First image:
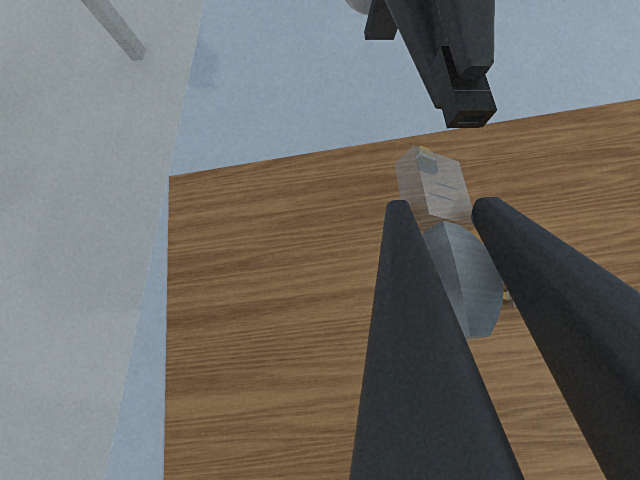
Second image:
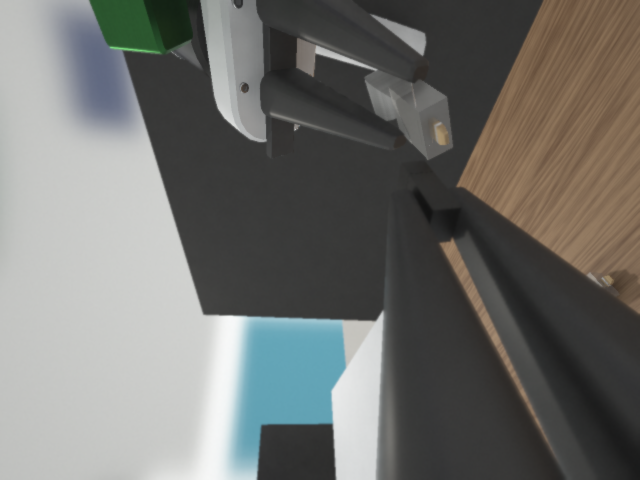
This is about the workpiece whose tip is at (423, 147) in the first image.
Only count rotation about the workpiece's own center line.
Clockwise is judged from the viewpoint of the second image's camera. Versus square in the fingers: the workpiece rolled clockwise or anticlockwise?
anticlockwise
